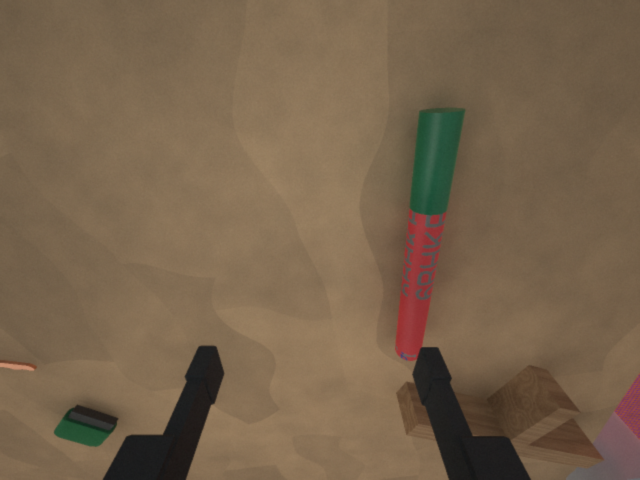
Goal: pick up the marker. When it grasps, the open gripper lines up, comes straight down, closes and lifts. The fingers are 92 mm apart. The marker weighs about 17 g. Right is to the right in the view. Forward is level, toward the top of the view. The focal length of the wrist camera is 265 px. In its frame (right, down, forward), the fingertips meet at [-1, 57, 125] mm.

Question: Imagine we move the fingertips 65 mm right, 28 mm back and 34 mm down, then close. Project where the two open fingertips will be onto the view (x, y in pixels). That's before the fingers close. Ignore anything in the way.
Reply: [348, 340] and [492, 341]

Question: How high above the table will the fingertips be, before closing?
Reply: 7 mm

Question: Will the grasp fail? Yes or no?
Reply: No
